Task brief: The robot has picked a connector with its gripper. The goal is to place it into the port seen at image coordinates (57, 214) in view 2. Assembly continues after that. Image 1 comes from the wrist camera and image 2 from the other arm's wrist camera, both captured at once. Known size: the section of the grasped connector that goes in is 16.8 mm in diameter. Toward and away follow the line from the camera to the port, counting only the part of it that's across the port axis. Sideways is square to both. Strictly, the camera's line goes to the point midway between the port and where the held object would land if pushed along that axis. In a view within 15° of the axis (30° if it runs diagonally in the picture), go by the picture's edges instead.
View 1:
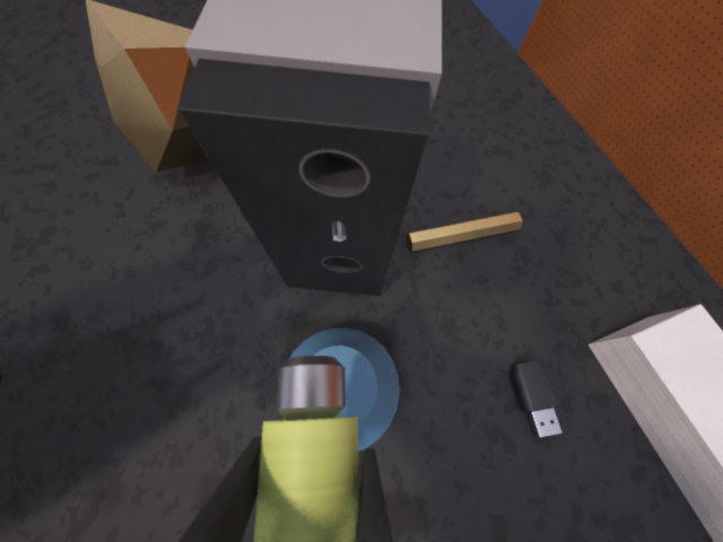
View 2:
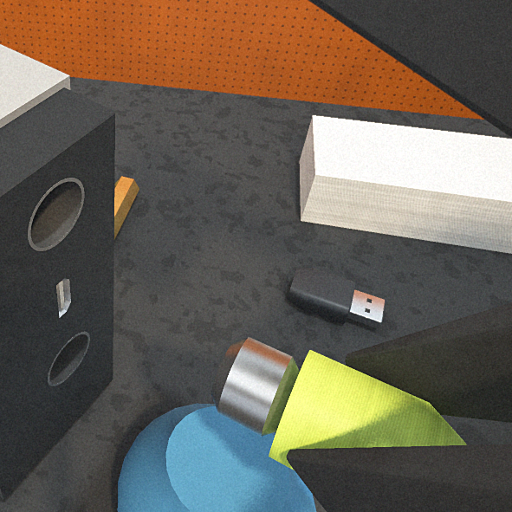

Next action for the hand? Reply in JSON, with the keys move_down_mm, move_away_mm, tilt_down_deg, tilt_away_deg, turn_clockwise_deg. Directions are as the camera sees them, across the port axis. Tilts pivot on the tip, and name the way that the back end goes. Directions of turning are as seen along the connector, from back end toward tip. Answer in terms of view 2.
{"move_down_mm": -8.5, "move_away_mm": -12.7, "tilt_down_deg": 8, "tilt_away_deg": -2, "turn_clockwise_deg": 0}
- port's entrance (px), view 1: [334, 175]
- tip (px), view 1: [312, 359]
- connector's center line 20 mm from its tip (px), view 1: [310, 447]
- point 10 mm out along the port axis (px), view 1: [329, 207]
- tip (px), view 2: [223, 369]
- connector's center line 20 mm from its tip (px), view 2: [321, 417]
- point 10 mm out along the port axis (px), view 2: [89, 235]
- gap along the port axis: 0.0467 m
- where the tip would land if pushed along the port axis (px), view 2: [59, 258]
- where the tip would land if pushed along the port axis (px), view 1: [335, 207]
